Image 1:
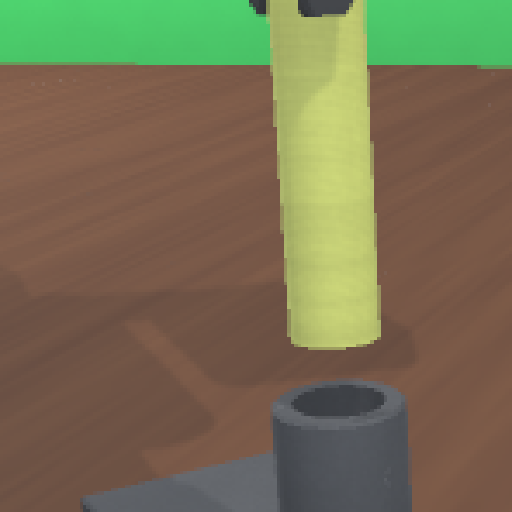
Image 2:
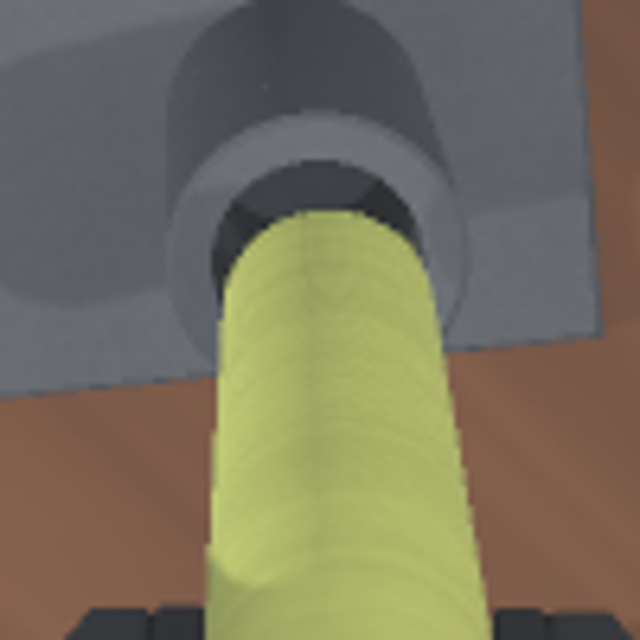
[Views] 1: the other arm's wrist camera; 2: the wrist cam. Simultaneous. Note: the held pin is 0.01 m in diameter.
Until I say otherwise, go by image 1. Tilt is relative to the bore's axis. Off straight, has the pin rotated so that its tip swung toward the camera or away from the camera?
Toward the camera

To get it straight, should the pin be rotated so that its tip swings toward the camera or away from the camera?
Away from the camera

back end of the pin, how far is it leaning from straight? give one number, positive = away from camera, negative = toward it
+2°
